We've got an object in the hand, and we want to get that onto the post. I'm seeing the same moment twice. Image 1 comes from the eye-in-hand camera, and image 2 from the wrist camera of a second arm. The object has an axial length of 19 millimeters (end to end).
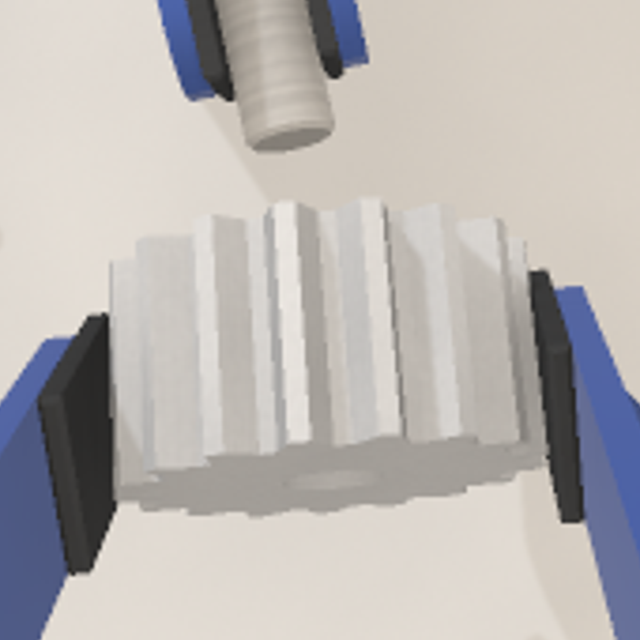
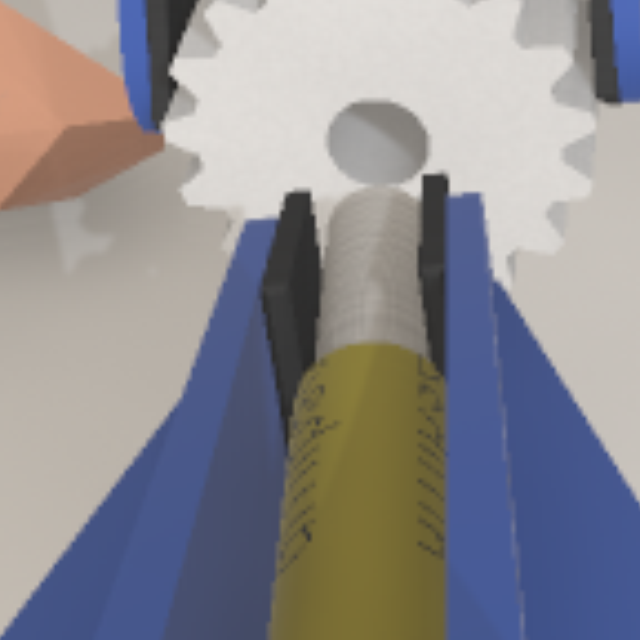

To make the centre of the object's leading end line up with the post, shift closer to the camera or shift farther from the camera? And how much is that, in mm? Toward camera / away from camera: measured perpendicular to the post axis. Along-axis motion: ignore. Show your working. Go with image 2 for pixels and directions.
Image 2: leading end at (378, 144), post at (380, 231)
Image 1: leading end at (319, 268), post at (291, 140)
Let g be the gap along the axis, d the offset away from image 2's camera, and s the offset to the right in image 2
s ≈ -0.4 mm
In image 2 it looks 7.2 mm out along the axis: 0.45 g - 0.89 d = 7.2
In image 1 it looks 11.5 mm out along the axis: 0.97 g + 0.24 d + 0.06 s = 11.5
Solving: g = 12.3 mm, d = -1.9 mm
So: Farther, 1.9 mm
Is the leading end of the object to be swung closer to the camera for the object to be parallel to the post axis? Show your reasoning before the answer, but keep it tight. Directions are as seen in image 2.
Leading end at (378, 144)
10 mm back along its center line: (392, 81)
If it were straight, that would be at (380, 97)
The difference has a component of 16.7 px closer to the camera
At about 10.52 px/mm, that's 16.7 / 10.52 = 1.6 mm
Its back end leans asin(1.6 / 10) = 9° that way, so its leading end points farther from the camera
So: Yes
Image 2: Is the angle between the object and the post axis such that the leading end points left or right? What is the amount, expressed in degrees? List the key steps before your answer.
Leading end at (378, 144)
10 mm back along its center line: (392, 81)
If it were straight, that would be at (380, 97)
The difference has a component of 11.4 px right
At about 11.32 px/mm, that's 11.4 / 11.32 = 1.0 mm
Its back end leans asin(1.0 / 10) = 6° that way, so its leading end points left
So: Left, 6 degrees
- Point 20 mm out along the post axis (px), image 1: (338, 355)
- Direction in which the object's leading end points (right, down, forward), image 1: [-0.10, -0.94, 0.31]
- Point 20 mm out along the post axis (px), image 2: (383, 126)
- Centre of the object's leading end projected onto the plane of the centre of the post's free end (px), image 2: (375, 210)
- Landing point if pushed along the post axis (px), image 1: (290, 135)
